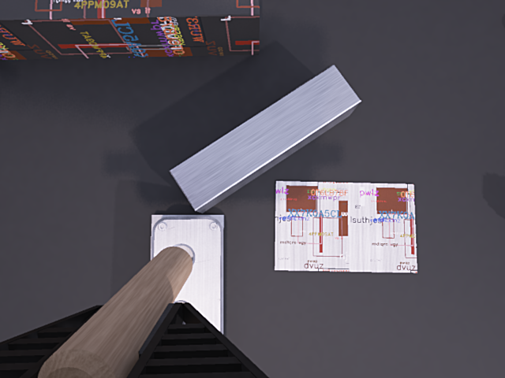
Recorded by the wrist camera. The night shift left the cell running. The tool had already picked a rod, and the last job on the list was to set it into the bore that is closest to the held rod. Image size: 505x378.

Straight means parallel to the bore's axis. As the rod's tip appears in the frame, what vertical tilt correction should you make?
Tip tilted down
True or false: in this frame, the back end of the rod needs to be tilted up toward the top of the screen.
True
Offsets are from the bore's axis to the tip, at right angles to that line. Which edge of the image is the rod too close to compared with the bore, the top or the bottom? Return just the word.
top
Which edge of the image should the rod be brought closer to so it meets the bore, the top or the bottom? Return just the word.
bottom
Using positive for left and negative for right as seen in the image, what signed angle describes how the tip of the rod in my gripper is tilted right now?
-12°
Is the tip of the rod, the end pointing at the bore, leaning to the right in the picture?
Yes
